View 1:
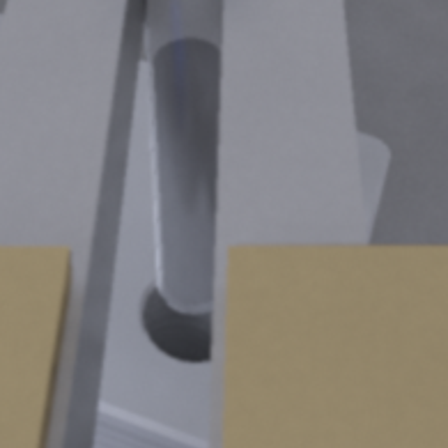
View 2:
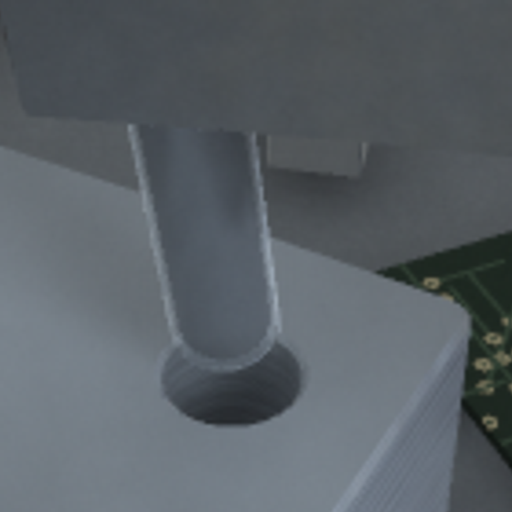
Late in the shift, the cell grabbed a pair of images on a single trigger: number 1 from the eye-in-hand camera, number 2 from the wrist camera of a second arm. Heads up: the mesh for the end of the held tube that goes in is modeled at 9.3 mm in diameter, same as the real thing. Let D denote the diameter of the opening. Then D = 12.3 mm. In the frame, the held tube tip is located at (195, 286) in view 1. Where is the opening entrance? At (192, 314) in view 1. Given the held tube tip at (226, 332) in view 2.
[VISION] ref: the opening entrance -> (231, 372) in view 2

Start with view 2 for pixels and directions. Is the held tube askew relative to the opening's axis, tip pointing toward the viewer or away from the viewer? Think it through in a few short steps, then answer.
If it were straight, the held tube would be seen about 48° from end-on
It's seen about 40° from end-on
Its back end leans 48 - 40 = 8° toward the viewer, so its tip points away from the viewer
=> away
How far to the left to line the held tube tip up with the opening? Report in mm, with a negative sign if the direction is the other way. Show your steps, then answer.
Tip at (226, 332), opening at (231, 372)
Gap along the axis ≈ 4.7 mm
Pushed straight in, it lands at (226, 373)
Its miss has a component of 5.1 px to the left
Scale that way ≈ 11.53 px/mm
Offset = 5.1 / 11.53 = 0.4 mm
=> -0.4
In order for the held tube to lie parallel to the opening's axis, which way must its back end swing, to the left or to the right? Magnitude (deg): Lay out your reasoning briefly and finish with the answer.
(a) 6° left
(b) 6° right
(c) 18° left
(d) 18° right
Tip at (226, 332)
20 mm back along its center line: (198, 167)
If it were straight, that would be at (227, 142)
The difference has a component of 29.0 px to the left
At about 12.94 px/mm, that's 29.0 / 12.94 = 2.2 mm
Its back end leans asin(2.2 / 20) = 6° that way, so its tip points to the right
=> b
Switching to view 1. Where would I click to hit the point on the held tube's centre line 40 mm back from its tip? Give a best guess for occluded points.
(187, 18)
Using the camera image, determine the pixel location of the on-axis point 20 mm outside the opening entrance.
(215, 202)
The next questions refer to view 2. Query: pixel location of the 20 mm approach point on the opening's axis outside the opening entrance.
(232, 188)
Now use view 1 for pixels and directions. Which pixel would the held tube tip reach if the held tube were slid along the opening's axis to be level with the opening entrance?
(190, 311)
